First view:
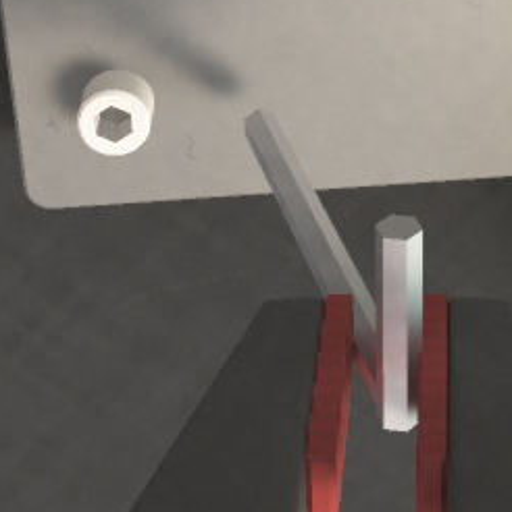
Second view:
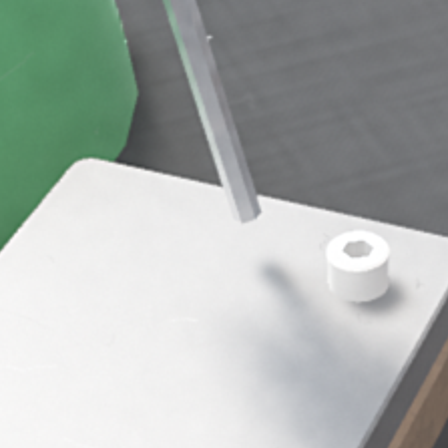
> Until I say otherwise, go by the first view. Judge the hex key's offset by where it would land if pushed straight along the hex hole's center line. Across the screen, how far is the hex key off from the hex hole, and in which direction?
16 mm to the right
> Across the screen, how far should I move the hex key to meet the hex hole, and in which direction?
16 mm to the left
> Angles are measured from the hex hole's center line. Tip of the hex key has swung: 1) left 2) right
1
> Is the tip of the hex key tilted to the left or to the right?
The tip is tilted to the left.
